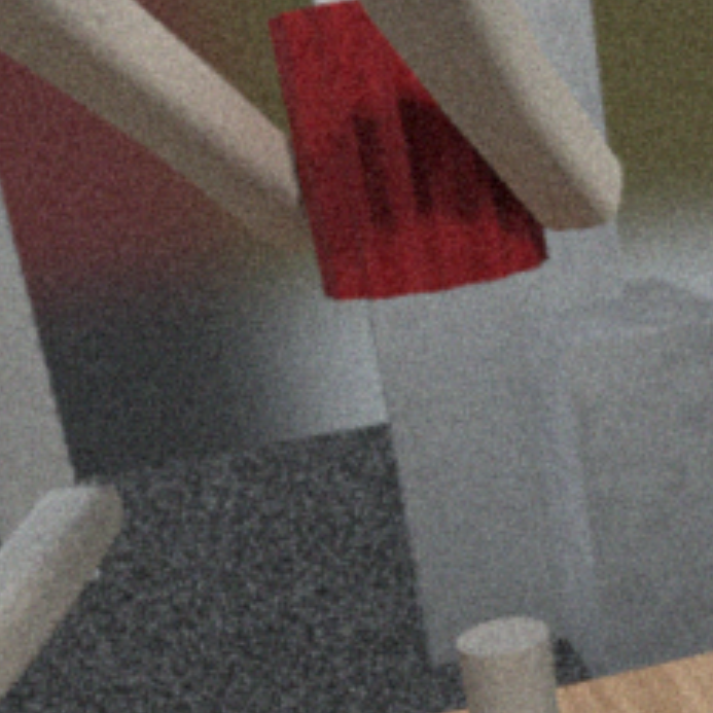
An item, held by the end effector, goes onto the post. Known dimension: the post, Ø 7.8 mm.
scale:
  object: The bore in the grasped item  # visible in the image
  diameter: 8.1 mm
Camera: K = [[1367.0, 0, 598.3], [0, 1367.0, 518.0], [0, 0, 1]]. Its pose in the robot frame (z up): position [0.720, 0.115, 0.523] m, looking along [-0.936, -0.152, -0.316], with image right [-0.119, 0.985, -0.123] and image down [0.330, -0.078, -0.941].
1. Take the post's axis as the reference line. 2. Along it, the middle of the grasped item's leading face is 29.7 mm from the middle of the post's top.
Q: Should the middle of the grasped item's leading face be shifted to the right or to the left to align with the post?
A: Right
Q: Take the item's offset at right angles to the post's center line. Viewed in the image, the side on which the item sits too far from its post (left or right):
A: Left
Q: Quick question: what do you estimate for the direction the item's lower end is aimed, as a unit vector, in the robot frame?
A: [0.01, 0.02, -1.00]
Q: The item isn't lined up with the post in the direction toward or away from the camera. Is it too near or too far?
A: Too far
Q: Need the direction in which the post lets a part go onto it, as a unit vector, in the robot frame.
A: [0.00, 0.00, -1.00]
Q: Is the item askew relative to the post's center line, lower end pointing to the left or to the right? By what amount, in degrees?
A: Right, 1°
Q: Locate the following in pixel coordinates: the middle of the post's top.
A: [502, 636]
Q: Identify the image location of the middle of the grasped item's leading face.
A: [437, 277]
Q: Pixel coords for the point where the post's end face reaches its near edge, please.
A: [505, 654]
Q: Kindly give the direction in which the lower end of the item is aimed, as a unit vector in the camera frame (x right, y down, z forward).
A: [0.15, 0.94, 0.30]
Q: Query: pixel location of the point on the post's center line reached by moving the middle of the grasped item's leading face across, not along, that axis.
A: [447, 289]
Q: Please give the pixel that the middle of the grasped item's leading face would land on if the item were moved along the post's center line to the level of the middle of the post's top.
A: [490, 606]
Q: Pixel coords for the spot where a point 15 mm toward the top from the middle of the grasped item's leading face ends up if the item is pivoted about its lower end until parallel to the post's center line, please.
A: [407, 90]
